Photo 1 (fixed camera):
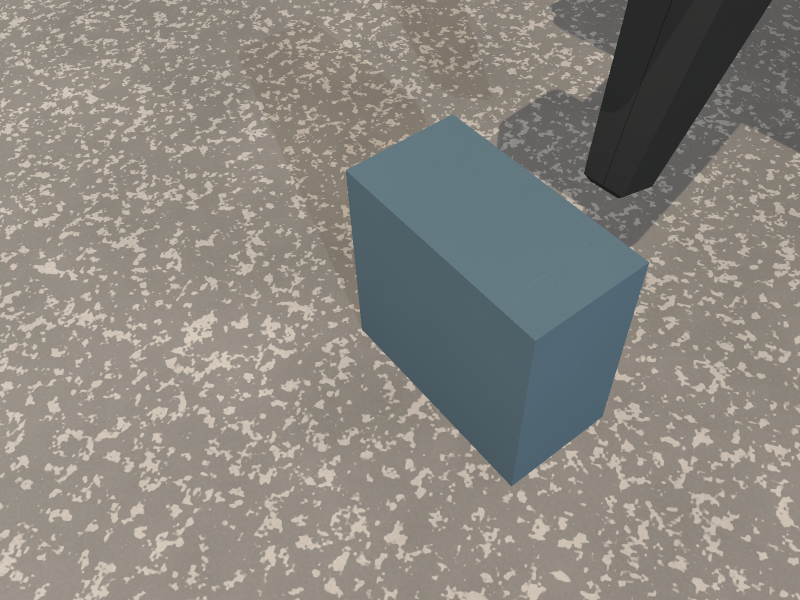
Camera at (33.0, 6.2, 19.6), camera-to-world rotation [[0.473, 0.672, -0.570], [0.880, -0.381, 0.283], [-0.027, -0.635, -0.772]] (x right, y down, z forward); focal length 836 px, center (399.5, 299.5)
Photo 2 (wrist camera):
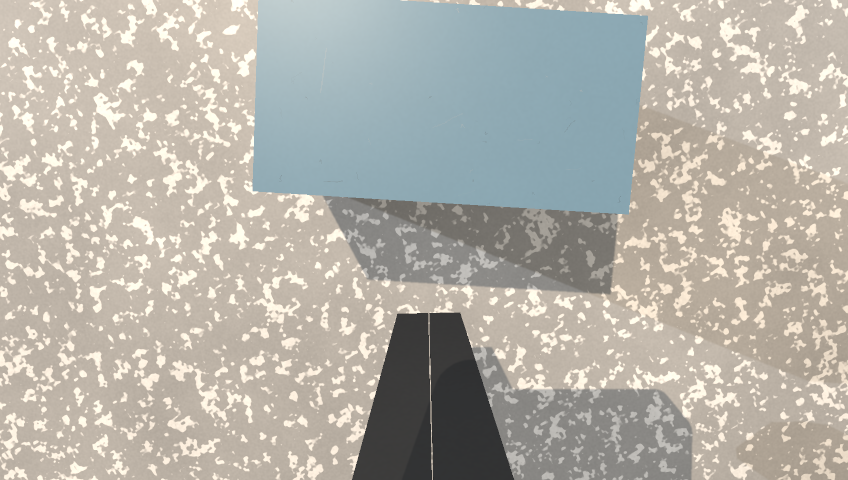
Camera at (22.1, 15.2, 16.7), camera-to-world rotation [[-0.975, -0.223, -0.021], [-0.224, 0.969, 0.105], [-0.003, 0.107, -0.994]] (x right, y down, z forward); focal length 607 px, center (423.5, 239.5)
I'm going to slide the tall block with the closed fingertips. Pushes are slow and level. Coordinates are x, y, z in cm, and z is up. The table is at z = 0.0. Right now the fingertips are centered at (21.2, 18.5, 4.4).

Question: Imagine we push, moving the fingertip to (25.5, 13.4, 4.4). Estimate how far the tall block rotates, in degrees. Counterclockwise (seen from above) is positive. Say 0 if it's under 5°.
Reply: -41

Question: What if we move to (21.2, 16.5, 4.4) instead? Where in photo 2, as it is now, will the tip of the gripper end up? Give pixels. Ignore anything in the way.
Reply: (450, 247)

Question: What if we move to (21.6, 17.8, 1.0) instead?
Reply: (420, 275)

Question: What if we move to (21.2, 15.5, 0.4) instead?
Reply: (453, 190)

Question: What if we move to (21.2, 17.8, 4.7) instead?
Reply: (440, 311)

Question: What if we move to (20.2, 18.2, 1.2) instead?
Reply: (471, 302)

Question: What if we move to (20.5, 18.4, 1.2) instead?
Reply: (458, 307)
